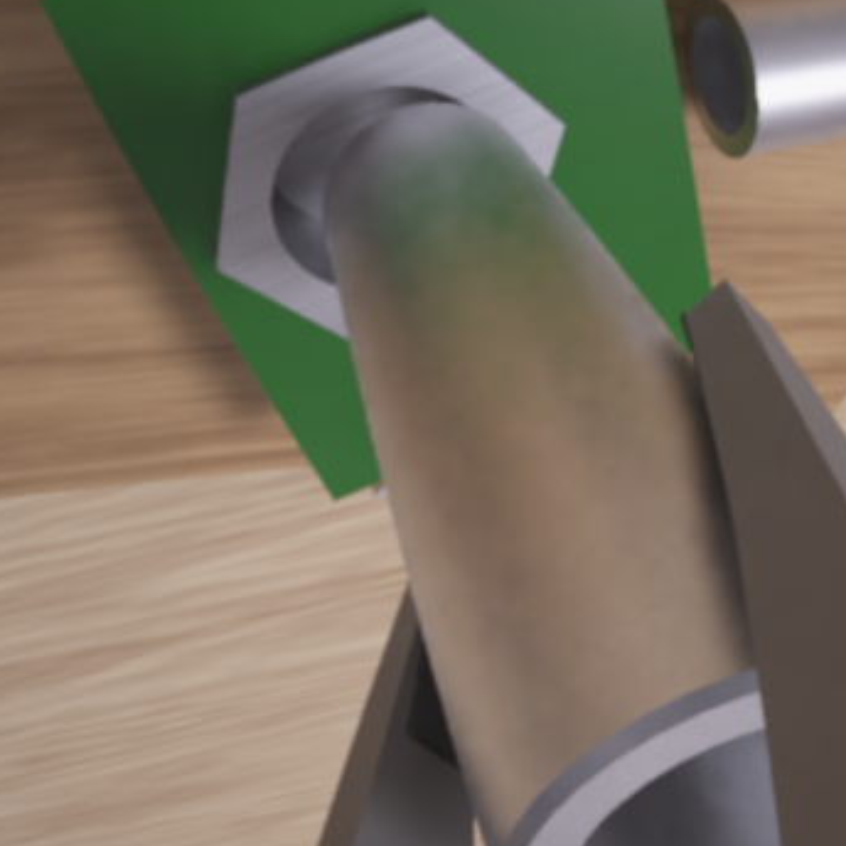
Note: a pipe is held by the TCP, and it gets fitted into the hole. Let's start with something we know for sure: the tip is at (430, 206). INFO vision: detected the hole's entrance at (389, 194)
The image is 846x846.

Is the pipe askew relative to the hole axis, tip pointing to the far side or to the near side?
far side
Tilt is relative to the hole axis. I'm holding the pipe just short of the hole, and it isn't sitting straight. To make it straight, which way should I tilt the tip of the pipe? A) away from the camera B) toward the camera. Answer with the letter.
B
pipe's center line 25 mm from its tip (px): (458, 264)
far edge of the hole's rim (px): (427, 280)
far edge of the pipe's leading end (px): (466, 292)
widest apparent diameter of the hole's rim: 237 px
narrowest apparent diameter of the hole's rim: 198 px
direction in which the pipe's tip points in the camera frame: [-0.29, -0.59, 0.75]
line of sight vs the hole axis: 31.4 degrees
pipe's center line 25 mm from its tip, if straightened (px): (466, 285)
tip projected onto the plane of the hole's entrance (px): (418, 180)
